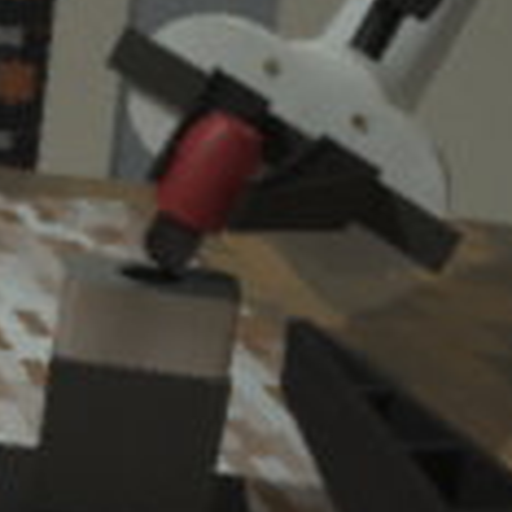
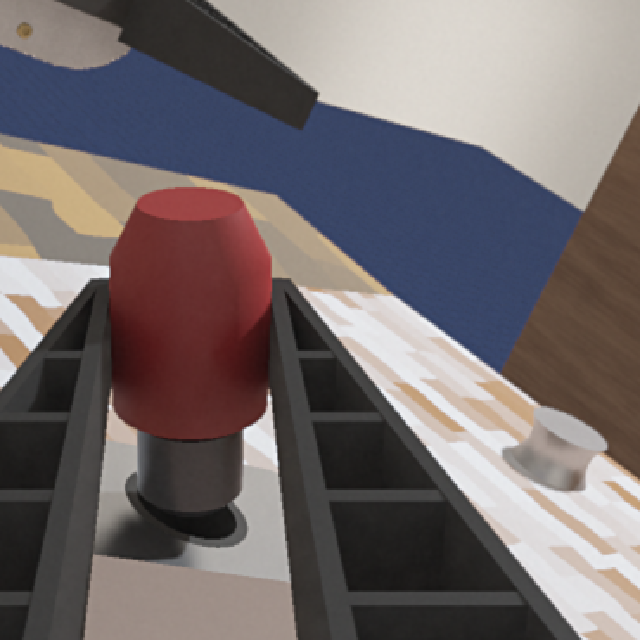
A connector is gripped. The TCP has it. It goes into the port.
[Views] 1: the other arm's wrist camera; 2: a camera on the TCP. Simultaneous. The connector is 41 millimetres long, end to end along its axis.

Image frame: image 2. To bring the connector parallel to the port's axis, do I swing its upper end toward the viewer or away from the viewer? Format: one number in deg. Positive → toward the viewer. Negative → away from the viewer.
-6

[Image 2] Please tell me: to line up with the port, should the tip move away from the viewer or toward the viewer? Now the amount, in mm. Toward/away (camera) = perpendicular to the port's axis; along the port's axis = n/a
Away, 3.9 mm

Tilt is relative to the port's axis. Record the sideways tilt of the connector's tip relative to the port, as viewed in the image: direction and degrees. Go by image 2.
Right, 20°

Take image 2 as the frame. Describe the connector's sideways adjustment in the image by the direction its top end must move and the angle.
Right, 20°

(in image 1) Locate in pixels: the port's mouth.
(151, 275)

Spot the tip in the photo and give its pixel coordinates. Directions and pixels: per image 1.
(160, 259)

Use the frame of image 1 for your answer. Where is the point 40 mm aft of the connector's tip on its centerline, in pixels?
(237, 126)

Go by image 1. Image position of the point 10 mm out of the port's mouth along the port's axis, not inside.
(156, 237)

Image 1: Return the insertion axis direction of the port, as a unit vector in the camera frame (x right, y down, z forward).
[-0.09, 0.94, 0.32]

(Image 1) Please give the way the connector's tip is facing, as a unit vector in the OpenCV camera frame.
[-0.42, 0.80, 0.42]

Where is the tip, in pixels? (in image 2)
(190, 497)

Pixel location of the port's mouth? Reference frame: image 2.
(186, 506)

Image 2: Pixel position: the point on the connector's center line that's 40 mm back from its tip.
(190, 207)

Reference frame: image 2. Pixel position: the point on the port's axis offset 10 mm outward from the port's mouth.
(214, 445)

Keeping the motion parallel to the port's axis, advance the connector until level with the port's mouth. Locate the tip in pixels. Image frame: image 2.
(180, 519)

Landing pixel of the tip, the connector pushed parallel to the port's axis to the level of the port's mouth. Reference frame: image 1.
(158, 272)

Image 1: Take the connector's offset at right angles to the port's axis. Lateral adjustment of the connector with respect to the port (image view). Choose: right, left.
Left
